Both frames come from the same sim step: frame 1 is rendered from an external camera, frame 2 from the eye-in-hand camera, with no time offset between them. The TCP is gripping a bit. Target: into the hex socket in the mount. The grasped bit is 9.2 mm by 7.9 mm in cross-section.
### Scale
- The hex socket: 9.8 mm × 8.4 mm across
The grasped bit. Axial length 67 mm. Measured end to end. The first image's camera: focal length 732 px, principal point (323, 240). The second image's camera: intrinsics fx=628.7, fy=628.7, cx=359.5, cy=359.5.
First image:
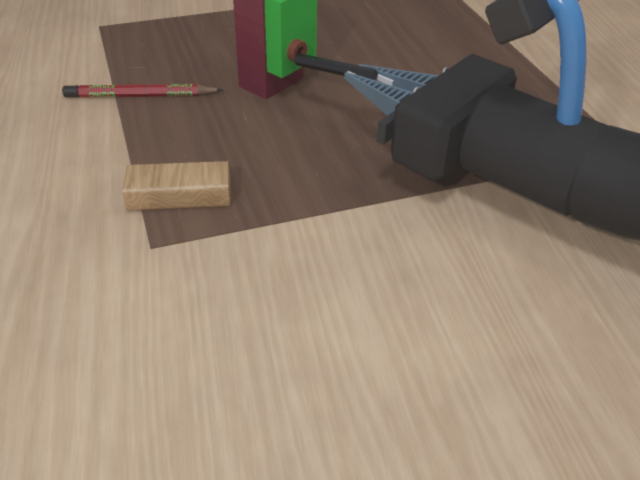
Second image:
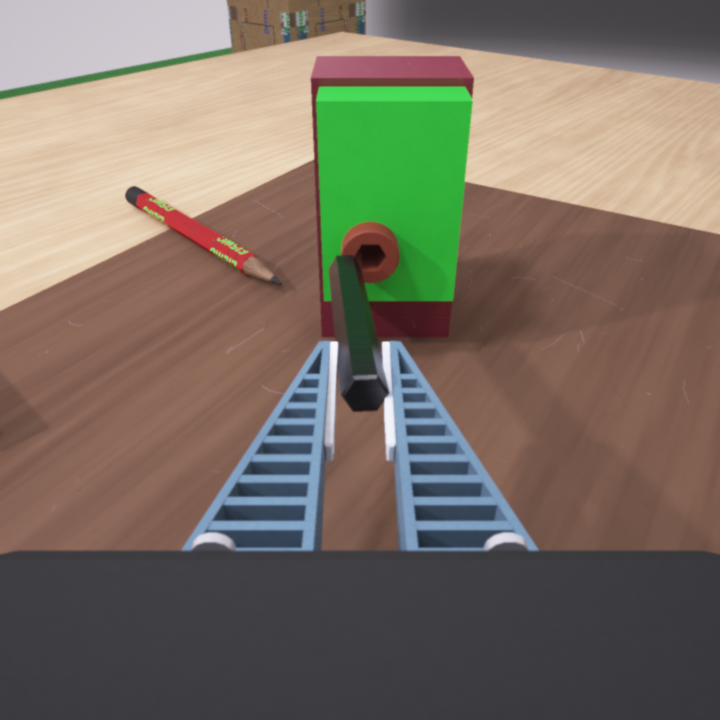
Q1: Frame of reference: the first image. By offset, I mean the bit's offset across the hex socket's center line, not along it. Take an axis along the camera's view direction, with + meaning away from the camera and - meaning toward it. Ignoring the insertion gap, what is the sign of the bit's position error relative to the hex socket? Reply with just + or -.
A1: -
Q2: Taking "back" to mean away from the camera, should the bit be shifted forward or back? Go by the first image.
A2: back
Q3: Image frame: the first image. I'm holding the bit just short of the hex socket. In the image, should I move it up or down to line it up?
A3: up
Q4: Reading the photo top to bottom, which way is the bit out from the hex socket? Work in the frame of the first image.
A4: Toward the bottom
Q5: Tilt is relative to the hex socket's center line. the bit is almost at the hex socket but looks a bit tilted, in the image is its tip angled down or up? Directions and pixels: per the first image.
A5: its tip is angled down.
